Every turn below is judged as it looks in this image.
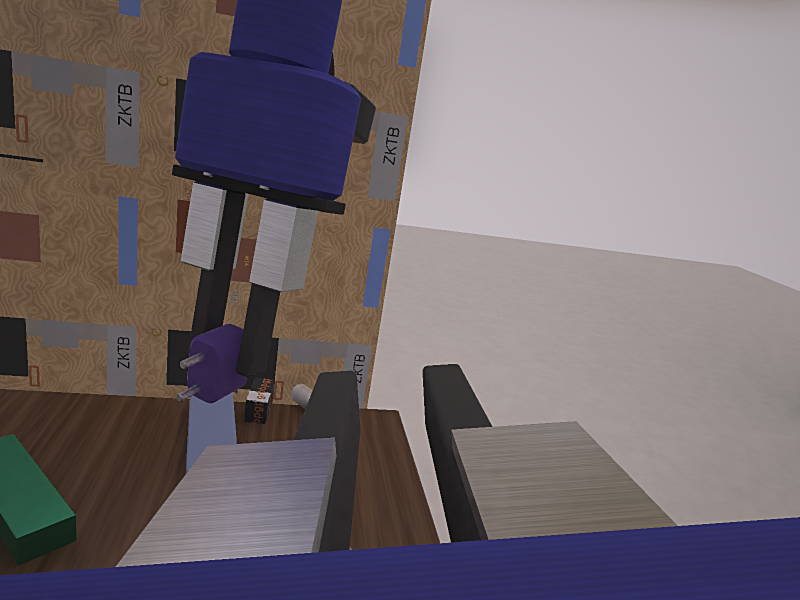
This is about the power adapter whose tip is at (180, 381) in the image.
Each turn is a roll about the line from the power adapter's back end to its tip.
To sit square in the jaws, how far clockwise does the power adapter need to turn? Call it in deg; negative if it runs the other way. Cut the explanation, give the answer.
-4
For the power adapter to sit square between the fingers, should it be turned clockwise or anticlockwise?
Anticlockwise
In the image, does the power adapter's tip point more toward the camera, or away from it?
Toward
